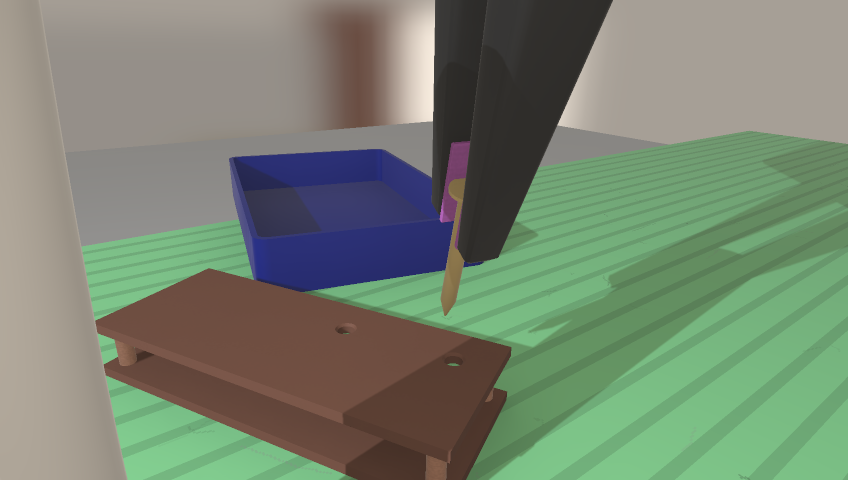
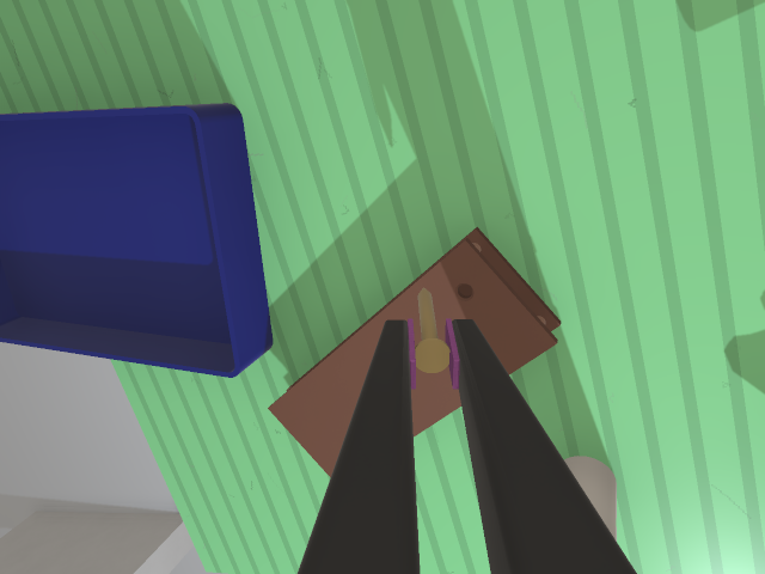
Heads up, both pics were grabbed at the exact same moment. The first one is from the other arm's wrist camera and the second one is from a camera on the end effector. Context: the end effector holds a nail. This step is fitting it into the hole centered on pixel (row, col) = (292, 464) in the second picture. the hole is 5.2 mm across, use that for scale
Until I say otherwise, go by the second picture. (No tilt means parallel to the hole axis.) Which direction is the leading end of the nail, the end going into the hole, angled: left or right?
left
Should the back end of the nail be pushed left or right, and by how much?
Left, 20°
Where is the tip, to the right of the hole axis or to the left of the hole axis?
left
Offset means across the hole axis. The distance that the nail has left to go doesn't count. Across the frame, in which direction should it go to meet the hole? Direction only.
right
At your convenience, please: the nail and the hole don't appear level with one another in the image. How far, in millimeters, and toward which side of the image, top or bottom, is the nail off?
Toward the top, 2.2 mm
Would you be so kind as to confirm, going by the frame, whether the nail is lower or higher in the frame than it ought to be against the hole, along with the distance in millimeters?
Higher, 2.2 mm
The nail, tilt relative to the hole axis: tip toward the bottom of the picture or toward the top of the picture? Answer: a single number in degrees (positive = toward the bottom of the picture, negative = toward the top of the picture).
-2
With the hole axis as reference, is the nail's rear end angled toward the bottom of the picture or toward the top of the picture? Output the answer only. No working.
down
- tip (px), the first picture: (445, 315)
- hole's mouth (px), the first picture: (453, 359)
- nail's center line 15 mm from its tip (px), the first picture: (452, 279)
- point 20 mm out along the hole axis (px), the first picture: (456, 295)
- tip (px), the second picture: (423, 288)
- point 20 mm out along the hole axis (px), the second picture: (449, 314)
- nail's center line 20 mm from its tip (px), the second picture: (426, 313)
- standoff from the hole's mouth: 6.9 mm
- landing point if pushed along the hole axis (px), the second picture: (429, 281)
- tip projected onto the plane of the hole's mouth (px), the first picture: (444, 335)
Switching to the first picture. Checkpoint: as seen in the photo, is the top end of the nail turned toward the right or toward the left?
right
